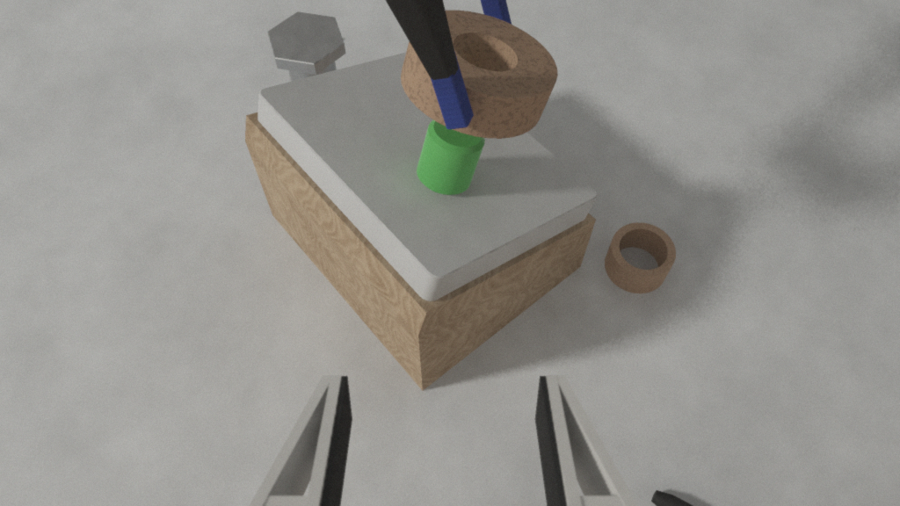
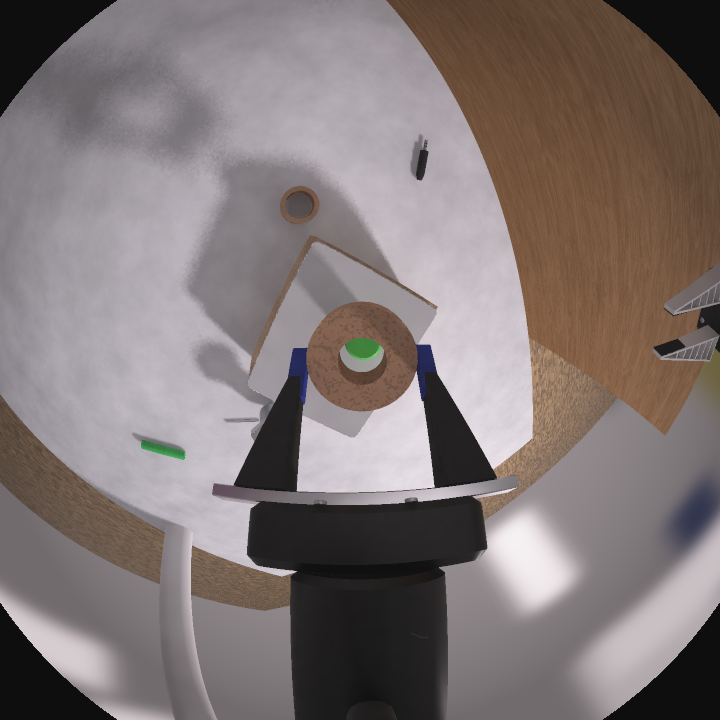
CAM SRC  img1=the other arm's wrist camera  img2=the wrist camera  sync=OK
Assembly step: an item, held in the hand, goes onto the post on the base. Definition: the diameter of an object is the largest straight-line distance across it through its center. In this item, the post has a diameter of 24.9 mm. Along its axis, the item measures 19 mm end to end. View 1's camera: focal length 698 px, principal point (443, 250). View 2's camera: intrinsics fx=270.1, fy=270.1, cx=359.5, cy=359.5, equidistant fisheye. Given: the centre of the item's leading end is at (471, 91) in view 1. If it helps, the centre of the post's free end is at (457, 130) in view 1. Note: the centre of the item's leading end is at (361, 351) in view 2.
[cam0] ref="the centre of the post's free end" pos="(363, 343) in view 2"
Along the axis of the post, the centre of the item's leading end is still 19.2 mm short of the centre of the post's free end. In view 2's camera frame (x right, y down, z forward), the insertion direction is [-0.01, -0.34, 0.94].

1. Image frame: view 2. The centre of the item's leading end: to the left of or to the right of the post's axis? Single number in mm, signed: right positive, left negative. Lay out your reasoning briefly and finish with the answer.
Leading end at (361, 351), post at (363, 343)
Gap along the axis ≈ 19.2 mm
Pushed straight on, it lands at (361, 342)
Its miss has a component of 2.4 px left
Scale that way ≈ 1.53 px/mm
Offset = 2.4 / 1.53 = 1.6 mm
Final answer: -1.6
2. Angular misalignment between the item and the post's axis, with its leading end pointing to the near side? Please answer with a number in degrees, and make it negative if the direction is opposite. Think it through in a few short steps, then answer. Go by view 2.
If it were straight, the item would be seen about 18° from end-on
It's seen about 17° from end-on
Its back end leans 18 - 17 = 1° to the near side, so its leading end points to the far side
Final answer: -1
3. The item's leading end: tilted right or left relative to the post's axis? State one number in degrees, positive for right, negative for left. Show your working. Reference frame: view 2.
Leading end at (361, 351)
10 mm back along its center line: (361, 356)
If it were straight, that would be at (362, 357)
The difference has a component of 0.2 px left
At about 1.81 px/mm, that's 0.2 / 1.81 = 0.1 mm
Its back end leans asin(0.1 / 10) = 1° that way, so its leading end points right
Final answer: 1
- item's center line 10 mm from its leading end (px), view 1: (479, 71)
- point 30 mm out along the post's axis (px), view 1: (476, 70)
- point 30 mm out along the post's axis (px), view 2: (365, 358)
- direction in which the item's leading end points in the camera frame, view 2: [0.00, -0.32, 0.95]
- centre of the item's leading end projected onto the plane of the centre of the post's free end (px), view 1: (460, 129)
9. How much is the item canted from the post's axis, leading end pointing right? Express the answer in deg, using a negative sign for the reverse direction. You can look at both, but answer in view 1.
-1
